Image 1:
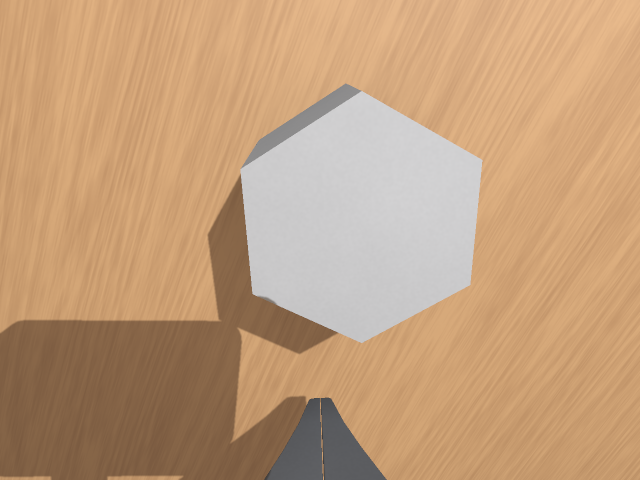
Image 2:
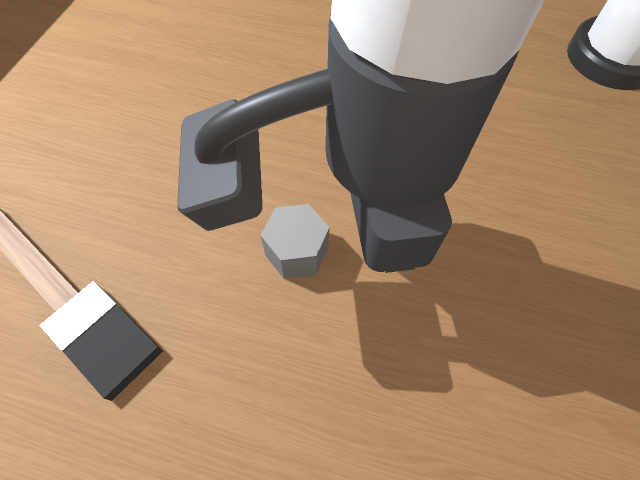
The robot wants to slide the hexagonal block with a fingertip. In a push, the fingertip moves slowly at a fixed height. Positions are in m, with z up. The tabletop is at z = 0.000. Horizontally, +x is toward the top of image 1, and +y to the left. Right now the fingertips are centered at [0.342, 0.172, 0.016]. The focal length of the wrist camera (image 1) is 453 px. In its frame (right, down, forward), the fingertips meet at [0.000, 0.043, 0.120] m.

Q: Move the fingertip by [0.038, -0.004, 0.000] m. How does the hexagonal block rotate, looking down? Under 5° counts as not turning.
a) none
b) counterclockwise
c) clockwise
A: a

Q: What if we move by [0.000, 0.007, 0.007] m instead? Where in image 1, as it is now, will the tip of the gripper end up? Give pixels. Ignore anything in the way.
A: [291, 423]

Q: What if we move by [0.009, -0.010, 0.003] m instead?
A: [360, 380]
